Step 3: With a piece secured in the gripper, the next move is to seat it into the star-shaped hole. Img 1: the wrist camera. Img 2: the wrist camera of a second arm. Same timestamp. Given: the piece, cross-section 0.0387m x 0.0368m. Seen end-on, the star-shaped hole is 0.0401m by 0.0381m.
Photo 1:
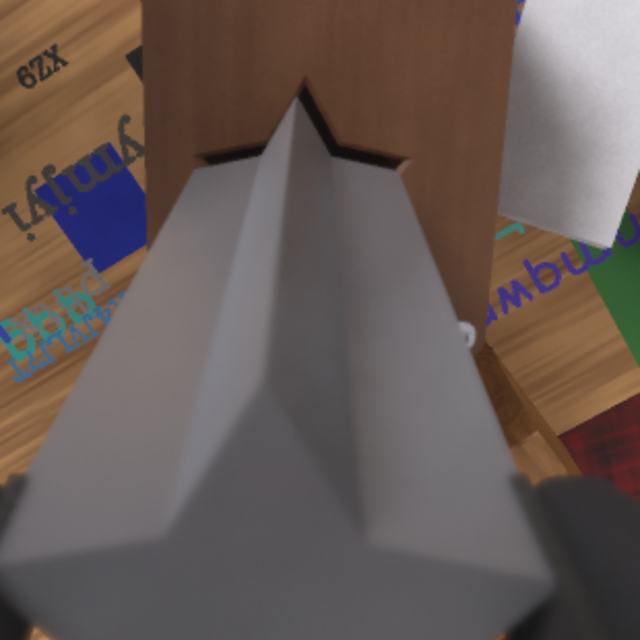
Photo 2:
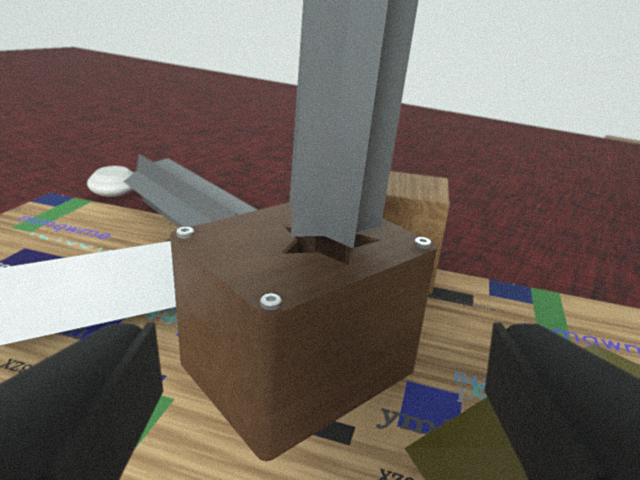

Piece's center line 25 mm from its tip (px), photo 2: (337, 164)
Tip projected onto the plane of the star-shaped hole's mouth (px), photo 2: (329, 240)
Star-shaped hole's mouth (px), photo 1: (302, 192)
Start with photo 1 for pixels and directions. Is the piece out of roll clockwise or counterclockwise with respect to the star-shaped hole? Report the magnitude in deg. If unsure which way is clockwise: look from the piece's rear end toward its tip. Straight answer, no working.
1° counterclockwise
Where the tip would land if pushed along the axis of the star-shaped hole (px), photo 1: (294, 194)
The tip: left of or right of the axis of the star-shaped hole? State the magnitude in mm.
1.5 mm left
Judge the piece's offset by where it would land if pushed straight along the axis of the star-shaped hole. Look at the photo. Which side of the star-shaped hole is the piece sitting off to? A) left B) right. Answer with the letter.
A
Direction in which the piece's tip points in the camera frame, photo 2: [-0.09, 0.88, 0.47]
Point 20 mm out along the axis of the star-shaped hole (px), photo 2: (330, 192)
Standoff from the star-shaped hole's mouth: 7.3 mm
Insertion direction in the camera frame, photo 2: [-0.07, 0.89, 0.45]
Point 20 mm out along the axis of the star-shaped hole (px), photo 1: (306, 217)
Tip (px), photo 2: (331, 223)
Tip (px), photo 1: (295, 202)
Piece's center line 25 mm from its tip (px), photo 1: (293, 237)
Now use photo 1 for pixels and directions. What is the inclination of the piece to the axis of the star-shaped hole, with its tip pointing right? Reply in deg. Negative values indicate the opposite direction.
2
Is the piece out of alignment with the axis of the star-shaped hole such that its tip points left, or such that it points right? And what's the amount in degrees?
2° right
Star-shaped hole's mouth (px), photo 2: (326, 238)
